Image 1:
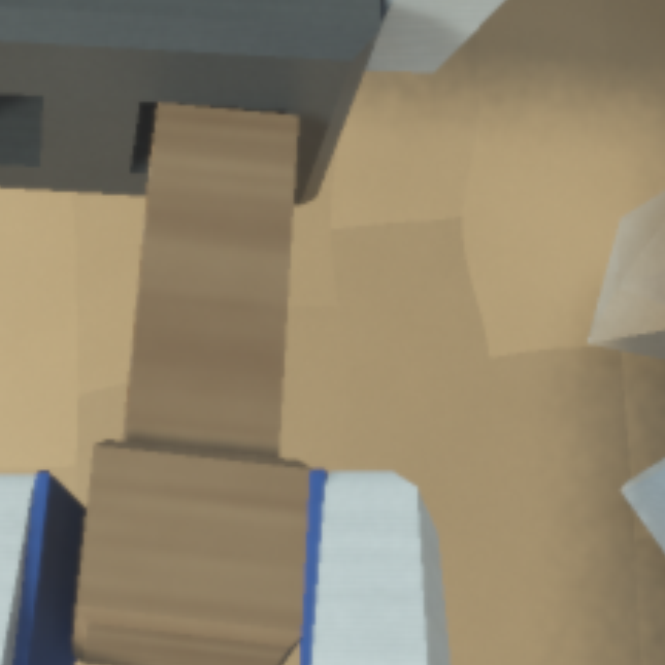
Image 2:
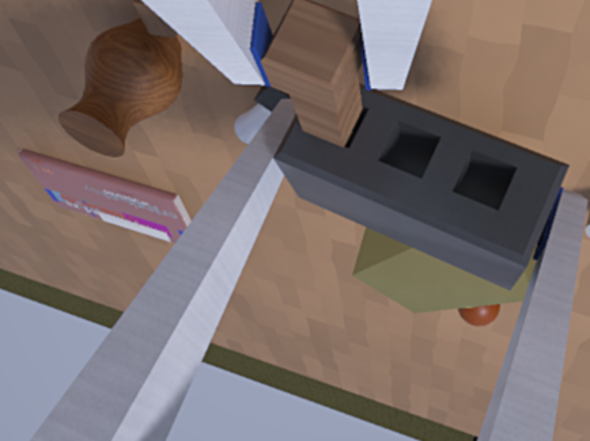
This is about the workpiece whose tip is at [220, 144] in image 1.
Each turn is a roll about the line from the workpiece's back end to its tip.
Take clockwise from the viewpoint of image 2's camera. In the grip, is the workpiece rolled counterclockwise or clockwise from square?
clockwise
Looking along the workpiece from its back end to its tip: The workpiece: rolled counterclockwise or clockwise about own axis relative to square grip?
clockwise
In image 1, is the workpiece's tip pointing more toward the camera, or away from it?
away
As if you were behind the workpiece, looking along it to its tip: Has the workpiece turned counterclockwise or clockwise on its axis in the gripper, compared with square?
clockwise
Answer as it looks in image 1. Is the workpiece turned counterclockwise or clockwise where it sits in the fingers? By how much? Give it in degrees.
clockwise, 21°
